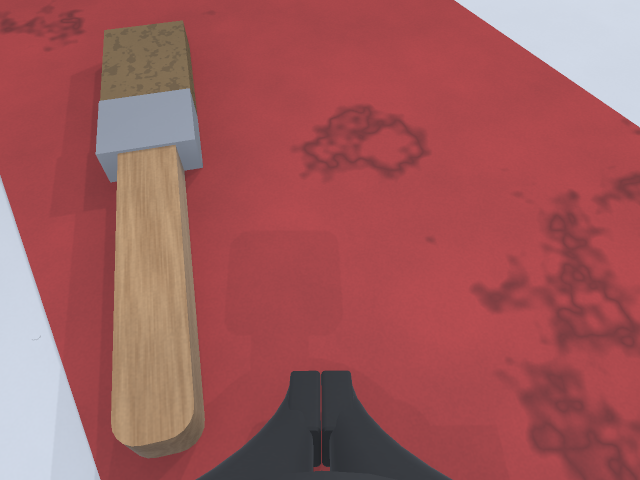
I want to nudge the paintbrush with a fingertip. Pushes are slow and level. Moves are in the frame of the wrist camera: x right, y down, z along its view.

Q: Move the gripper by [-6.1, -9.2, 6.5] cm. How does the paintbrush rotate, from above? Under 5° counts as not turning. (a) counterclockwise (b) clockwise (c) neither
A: a
